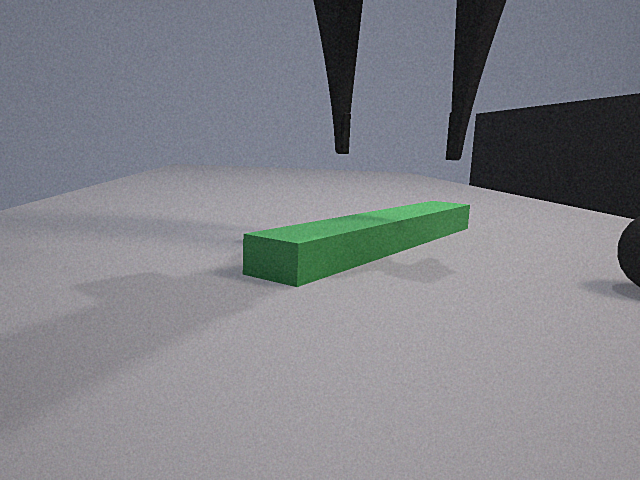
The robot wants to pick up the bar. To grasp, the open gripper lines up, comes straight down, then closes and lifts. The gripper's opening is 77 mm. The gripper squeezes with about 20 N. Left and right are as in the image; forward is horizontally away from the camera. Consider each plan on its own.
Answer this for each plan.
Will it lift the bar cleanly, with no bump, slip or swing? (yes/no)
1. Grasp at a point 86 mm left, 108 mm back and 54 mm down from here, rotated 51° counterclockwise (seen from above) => no
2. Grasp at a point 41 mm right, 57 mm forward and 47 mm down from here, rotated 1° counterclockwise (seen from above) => yes
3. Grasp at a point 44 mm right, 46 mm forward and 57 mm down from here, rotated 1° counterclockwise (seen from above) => yes
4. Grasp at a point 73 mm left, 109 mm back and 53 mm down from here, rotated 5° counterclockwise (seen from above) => no
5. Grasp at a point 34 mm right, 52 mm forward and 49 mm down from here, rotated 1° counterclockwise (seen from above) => yes
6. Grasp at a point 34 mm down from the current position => no
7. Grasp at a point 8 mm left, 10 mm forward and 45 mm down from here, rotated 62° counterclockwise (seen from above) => no
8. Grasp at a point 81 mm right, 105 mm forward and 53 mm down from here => no
